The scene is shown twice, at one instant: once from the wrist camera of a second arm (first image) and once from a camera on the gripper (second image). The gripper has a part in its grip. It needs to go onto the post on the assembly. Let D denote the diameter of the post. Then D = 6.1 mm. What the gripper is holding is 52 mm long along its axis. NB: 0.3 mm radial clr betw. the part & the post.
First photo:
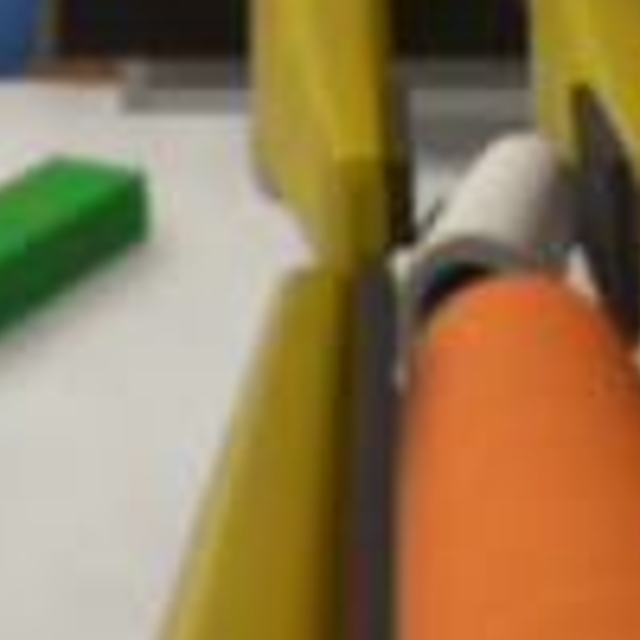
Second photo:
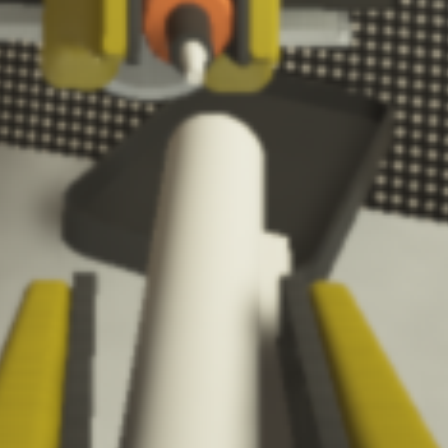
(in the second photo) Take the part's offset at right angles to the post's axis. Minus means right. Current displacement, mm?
-1.0 mm

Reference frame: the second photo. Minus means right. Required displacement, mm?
1.0 mm

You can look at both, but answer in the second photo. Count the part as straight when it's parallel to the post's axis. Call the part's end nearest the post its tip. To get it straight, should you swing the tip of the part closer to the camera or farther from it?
farther

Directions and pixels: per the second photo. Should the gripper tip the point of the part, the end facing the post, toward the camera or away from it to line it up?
Away from it

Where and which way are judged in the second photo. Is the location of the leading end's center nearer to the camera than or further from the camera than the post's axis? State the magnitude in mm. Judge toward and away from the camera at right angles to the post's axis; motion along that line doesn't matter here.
Further, 2.6 mm

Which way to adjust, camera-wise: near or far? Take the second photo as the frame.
Near.

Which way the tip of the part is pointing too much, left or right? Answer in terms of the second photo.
It points too much to the right.

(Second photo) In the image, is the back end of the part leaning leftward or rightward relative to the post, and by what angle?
Leftward, 9°
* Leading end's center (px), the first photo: [469, 328]
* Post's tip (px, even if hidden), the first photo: [504, 339]
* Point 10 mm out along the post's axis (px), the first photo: [492, 289]
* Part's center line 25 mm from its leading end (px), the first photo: [502, 254]
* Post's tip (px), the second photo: [194, 76]
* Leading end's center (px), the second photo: [214, 157]
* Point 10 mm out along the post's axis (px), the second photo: [201, 125]
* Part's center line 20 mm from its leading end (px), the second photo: [200, 313]
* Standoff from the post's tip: 11.6 mm
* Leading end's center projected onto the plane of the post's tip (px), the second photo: [205, 96]
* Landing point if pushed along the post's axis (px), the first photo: [480, 392]
